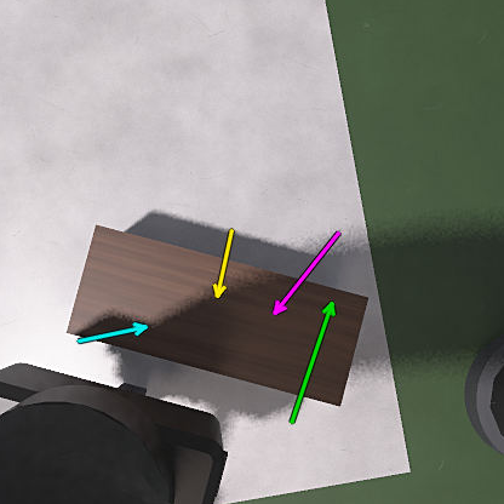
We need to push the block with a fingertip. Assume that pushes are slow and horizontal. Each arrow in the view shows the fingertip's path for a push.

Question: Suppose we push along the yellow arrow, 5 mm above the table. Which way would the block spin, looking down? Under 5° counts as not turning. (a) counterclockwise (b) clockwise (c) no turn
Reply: c
